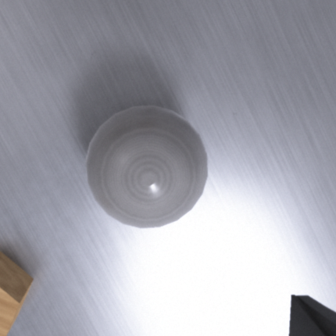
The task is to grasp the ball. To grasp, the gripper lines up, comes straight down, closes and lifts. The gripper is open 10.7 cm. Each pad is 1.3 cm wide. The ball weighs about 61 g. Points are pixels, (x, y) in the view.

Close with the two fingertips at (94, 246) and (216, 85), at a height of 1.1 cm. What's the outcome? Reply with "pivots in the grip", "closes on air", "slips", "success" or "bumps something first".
success
